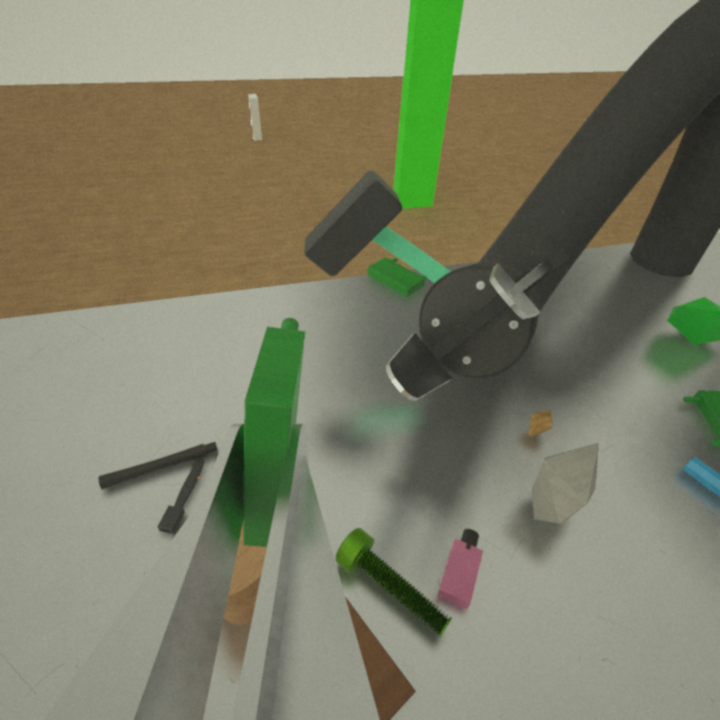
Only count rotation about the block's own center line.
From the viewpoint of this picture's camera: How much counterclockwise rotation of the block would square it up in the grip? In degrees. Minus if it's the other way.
9.0
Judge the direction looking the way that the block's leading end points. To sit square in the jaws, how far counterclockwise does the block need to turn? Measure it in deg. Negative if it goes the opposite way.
9.0
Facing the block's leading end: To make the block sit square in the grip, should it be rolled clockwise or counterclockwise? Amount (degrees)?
9.0° clockwise
